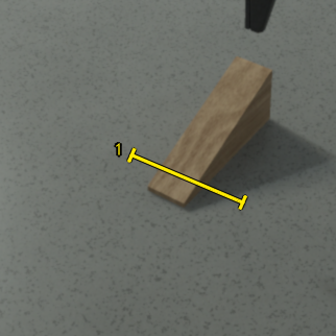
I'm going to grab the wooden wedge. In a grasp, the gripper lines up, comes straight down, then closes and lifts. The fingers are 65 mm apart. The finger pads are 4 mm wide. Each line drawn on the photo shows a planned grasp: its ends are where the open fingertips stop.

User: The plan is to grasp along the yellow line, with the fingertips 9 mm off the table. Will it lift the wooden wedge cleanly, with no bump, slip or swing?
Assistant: No
